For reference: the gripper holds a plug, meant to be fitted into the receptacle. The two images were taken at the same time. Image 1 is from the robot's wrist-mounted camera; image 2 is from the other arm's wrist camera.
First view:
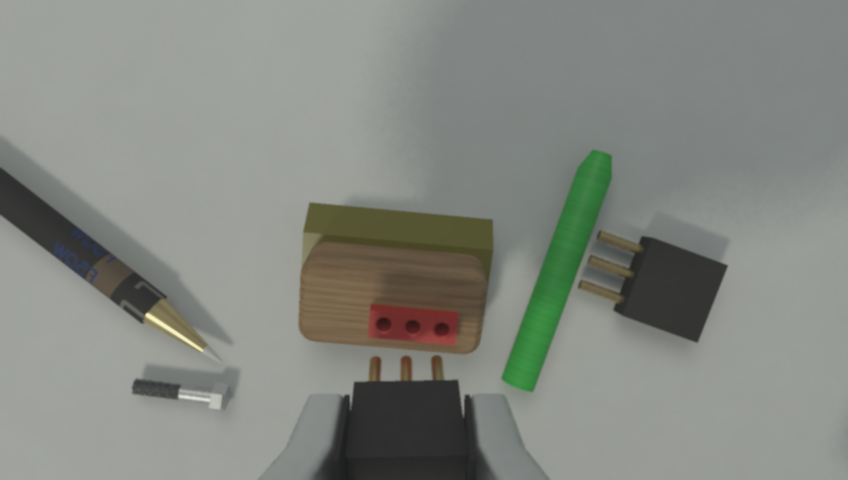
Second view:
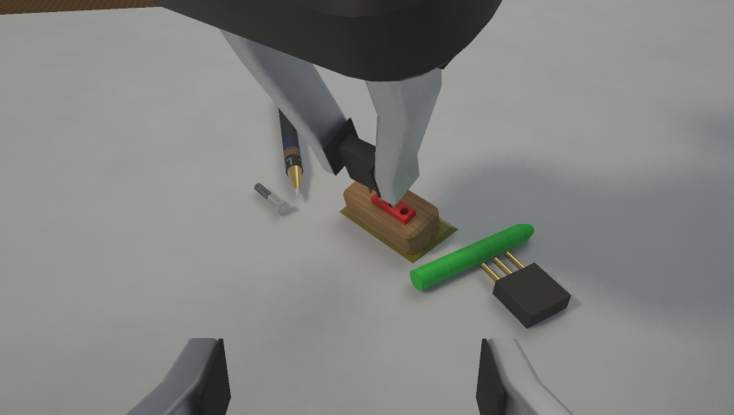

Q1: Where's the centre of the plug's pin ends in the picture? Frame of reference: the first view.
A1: (406,360)
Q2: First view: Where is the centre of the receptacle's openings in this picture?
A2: (412,328)
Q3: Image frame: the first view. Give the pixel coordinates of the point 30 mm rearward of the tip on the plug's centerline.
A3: (406,442)
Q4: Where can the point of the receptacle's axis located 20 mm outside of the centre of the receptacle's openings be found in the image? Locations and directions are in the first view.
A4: (411,364)
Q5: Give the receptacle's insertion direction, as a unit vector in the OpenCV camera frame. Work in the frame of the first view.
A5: [0.00, -0.31, 0.95]
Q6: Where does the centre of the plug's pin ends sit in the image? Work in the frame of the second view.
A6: (381,197)
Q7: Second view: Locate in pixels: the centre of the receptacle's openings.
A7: (392,203)
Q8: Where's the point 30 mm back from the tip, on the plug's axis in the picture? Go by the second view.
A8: (368,162)
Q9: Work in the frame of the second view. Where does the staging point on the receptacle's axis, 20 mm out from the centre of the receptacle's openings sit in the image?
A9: (387,177)
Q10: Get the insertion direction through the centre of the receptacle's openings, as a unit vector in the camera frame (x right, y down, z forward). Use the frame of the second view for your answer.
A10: [0.17, 0.63, 0.76]
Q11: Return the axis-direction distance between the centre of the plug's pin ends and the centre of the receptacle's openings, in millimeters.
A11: 9 mm
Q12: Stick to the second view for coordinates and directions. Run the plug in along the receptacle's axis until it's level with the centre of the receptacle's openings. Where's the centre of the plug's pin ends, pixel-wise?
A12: (384,209)
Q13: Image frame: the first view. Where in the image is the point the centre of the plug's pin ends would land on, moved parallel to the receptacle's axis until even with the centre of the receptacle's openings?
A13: (407,344)
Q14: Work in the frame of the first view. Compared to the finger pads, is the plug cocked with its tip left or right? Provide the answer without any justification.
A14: left
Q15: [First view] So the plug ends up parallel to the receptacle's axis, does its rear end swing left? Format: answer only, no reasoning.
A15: yes
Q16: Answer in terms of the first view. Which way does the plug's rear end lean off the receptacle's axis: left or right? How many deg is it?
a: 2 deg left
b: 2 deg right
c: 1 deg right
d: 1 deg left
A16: b
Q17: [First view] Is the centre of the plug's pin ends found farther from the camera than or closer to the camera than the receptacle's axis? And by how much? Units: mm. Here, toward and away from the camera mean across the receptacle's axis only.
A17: farther, 5 mm
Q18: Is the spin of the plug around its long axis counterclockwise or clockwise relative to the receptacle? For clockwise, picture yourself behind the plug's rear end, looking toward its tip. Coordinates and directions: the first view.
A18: counterclockwise
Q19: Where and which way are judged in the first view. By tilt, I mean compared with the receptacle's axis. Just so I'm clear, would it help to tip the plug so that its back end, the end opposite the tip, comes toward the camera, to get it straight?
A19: Yes
